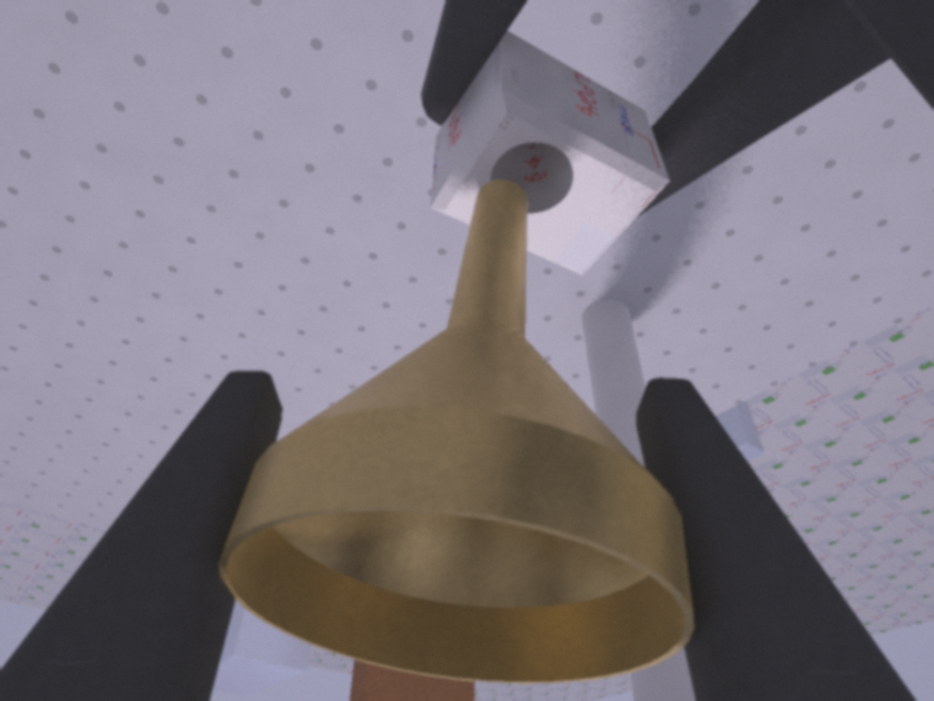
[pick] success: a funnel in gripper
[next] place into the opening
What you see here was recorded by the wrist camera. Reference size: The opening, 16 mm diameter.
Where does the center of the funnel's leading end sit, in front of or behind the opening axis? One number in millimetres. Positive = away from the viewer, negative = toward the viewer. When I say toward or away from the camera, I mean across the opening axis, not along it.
0.9
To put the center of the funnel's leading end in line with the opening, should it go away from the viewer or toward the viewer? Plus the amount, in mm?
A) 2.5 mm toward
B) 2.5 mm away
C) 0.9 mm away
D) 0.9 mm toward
D
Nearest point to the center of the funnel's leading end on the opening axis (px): (533,194)
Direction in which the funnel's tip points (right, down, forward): [0.11, -0.75, 0.65]
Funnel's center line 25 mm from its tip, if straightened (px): (506,293)
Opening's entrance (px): (531,179)
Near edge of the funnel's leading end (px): (499,179)
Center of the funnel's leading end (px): (501,201)
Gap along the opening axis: 4.9 mm
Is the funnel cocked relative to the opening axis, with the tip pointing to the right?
Yes
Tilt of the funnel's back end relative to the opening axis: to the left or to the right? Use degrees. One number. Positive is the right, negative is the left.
-6
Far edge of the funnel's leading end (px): (503,223)
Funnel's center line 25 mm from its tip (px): (490,293)
